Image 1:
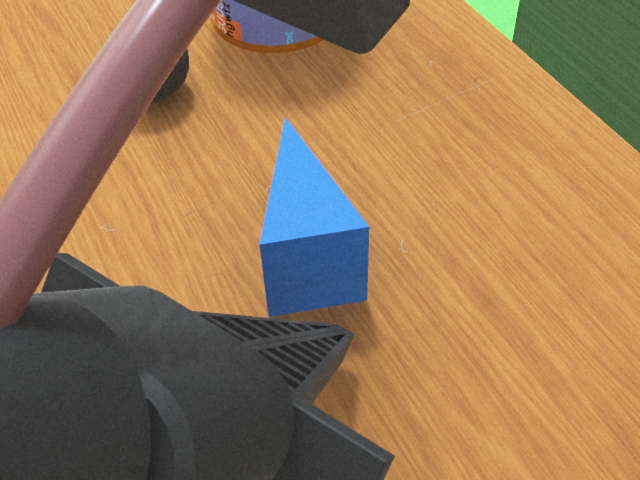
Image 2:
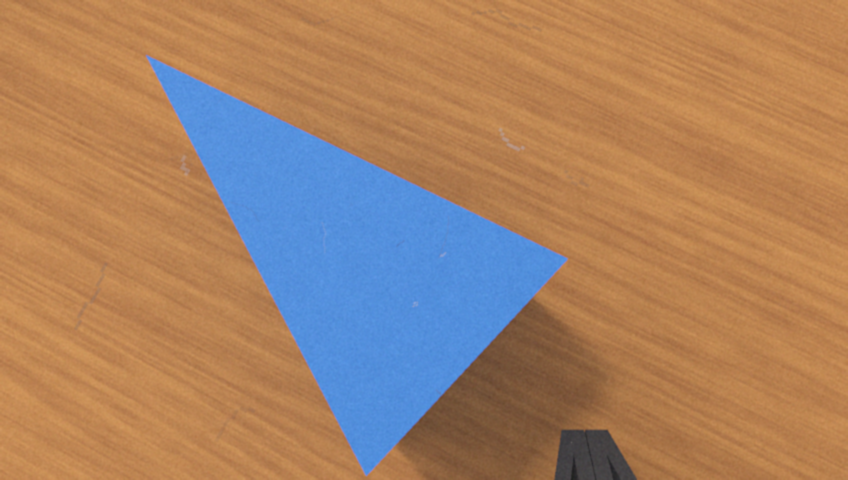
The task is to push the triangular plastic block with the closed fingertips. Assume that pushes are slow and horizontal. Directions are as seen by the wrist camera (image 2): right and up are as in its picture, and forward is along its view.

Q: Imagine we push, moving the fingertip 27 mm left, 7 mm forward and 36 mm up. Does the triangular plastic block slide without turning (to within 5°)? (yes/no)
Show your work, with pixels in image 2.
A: The push goes from [580, 450] to [428, 247].
In image 2, it goes mostly up.
The center of mass is at [370, 275]. Projected to the push's height, it's at [376, 283].
The push's line passes right of the center of mass.
Pushing up, right of the center of mass, turns it counterclockwise.
Answer: no

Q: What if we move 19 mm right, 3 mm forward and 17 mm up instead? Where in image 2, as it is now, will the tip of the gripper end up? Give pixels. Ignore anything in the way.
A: [679, 353]
